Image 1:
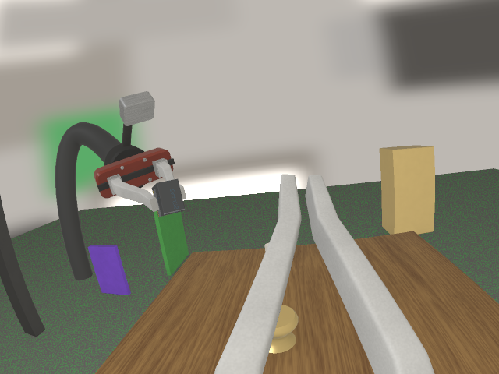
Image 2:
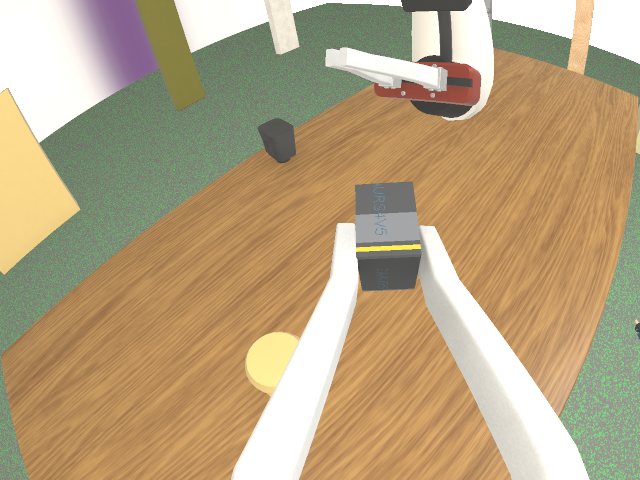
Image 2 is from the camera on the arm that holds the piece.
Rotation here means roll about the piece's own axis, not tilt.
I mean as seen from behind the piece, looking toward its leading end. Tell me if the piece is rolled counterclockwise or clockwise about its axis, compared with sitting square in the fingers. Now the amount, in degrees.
counterclockwise, 9°
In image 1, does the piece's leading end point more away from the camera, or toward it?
toward
